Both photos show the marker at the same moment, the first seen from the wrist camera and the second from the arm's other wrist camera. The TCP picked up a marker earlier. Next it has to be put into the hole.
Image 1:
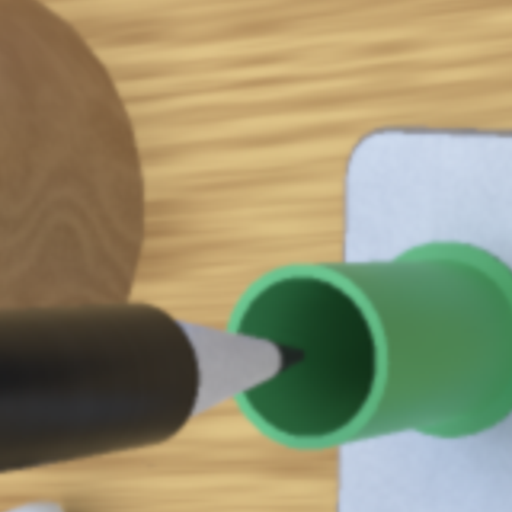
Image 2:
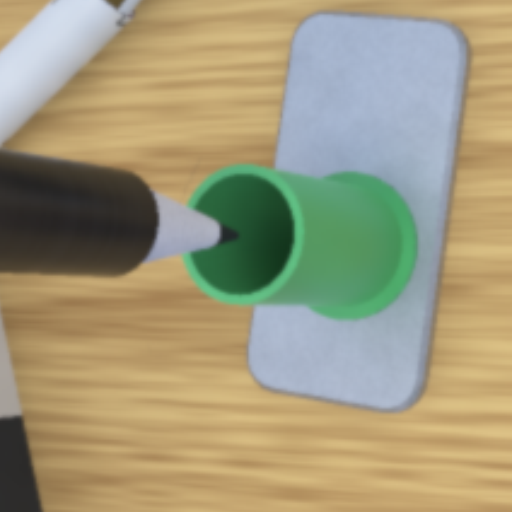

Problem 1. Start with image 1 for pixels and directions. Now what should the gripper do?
It's lined up and straight, so push it straight in.
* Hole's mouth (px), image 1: (304,357)
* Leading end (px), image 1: (299,355)
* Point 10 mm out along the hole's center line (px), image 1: (251,364)
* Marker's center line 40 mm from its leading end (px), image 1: (44,385)
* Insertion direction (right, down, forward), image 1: [0.36, -0.13, 0.92]
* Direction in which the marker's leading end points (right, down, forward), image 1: [0.36, -0.13, 0.93]
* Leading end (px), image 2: (234,235)
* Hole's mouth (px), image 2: (240,234)
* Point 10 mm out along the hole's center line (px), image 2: (200,229)
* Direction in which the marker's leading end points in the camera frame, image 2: [0.36, 0.12, 0.93]
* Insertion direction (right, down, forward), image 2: [0.36, 0.12, 0.93]
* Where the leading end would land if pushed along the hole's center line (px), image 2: (239,236)
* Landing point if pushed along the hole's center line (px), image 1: (305,354)
